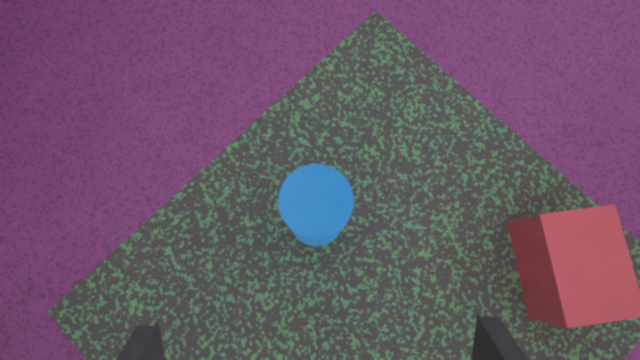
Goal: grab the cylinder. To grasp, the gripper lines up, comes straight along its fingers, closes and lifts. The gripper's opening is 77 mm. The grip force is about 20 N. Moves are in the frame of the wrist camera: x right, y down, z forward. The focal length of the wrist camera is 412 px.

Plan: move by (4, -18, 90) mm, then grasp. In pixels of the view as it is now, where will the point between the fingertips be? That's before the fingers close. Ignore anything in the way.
(329, 226)

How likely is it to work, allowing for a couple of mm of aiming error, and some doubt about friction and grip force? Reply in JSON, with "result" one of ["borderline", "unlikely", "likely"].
{"result": "likely"}

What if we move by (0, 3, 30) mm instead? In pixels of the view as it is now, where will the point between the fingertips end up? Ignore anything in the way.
(319, 315)
